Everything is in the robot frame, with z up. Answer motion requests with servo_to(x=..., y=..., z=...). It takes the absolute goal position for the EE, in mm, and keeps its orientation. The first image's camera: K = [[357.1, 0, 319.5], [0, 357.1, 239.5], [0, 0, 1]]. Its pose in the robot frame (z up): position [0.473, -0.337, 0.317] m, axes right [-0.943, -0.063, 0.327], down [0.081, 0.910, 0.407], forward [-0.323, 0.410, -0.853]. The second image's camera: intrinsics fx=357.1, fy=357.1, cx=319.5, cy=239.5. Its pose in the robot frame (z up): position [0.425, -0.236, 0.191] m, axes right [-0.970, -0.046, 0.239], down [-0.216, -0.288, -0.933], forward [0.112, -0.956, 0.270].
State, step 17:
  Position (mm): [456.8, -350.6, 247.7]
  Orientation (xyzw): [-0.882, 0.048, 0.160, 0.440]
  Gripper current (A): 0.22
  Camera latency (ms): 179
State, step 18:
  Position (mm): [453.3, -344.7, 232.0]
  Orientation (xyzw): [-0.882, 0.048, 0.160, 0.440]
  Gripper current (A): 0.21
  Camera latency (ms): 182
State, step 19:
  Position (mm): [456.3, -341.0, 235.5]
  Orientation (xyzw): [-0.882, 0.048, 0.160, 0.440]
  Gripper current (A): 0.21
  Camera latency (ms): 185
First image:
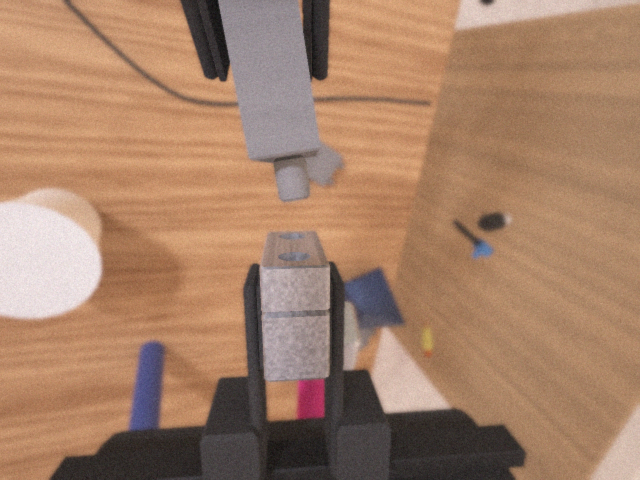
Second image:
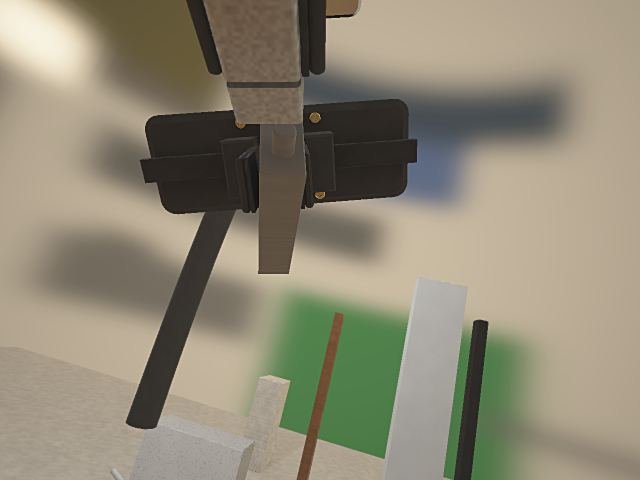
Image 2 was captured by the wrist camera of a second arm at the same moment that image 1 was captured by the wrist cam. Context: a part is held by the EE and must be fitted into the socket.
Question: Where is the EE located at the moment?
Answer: [456.3, -341.0, 235.5]

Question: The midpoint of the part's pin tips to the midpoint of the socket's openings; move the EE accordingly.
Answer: servo_to(x=456.4, y=-328.7, z=234.1)

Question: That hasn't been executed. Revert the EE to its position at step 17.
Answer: servo_to(x=456.8, y=-350.6, z=247.7)
